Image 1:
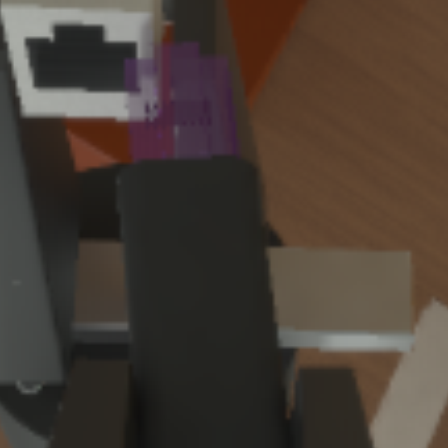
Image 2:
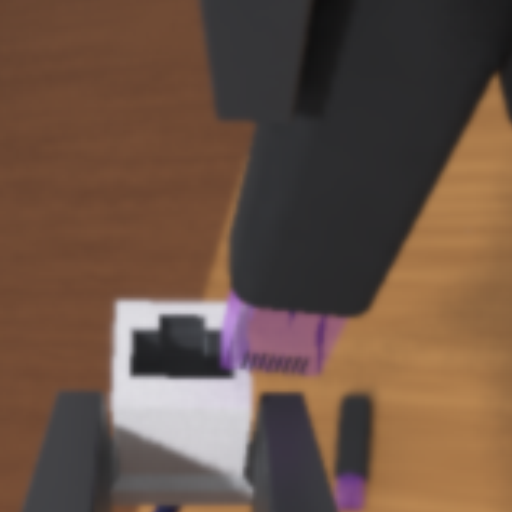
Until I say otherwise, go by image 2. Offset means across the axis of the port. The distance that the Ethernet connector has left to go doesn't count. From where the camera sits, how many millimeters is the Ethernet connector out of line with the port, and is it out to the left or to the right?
10.5 mm, to the right

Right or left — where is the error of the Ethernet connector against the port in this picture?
Right

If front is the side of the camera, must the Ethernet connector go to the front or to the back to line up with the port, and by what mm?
To the front, 0.9 mm.

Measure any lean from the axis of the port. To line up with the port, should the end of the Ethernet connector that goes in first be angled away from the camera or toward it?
toward

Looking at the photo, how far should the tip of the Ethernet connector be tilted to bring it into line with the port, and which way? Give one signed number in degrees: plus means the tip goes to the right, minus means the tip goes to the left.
7°
